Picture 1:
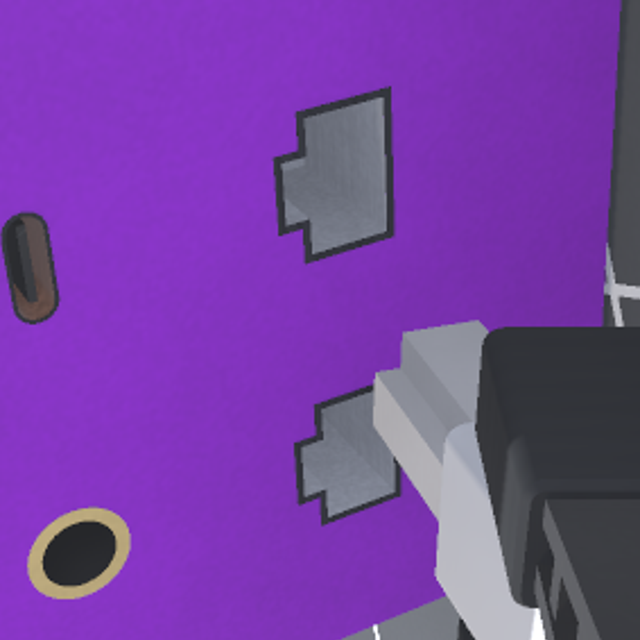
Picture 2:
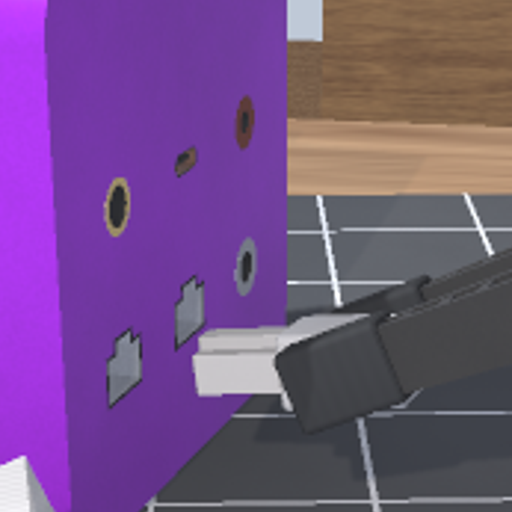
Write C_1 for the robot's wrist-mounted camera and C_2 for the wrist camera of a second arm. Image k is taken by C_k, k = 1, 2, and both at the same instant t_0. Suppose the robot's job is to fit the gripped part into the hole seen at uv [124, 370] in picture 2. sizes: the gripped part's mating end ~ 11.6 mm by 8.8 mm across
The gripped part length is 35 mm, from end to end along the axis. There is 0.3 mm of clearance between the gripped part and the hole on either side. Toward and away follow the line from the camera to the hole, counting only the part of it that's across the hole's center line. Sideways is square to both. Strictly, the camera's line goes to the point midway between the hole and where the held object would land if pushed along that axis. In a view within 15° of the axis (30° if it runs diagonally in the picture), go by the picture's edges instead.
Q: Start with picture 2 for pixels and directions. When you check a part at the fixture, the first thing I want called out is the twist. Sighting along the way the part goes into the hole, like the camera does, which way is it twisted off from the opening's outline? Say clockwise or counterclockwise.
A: clockwise

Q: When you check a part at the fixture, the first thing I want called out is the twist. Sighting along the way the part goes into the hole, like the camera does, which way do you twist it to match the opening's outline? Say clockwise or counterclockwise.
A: counterclockwise

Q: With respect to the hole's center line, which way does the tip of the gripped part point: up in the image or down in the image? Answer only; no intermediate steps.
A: Down

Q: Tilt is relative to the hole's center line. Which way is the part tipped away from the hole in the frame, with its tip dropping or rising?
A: dropping

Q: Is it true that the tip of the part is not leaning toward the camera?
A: Yes

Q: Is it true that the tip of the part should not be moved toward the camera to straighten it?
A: No

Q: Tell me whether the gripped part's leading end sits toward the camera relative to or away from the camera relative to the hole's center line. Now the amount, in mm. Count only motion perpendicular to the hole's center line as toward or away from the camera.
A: 11.8 mm away

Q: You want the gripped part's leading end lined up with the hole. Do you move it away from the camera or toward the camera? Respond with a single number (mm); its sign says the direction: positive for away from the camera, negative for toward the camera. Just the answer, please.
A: -11.8
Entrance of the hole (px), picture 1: [359, 451]
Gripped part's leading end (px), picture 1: [435, 386]
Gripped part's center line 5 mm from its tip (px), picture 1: [460, 418]
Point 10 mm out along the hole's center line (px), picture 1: [416, 512]
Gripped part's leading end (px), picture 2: [207, 365]
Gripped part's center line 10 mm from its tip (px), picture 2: [263, 364]
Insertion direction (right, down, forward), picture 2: [-0.95, -0.15, 0.27]
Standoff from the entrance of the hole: 9.5 mm
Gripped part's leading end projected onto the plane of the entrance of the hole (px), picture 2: [154, 358]
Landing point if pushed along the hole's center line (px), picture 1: [377, 333]

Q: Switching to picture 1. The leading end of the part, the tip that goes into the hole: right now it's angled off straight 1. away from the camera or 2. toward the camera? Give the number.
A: 1

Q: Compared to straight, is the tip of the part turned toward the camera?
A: No
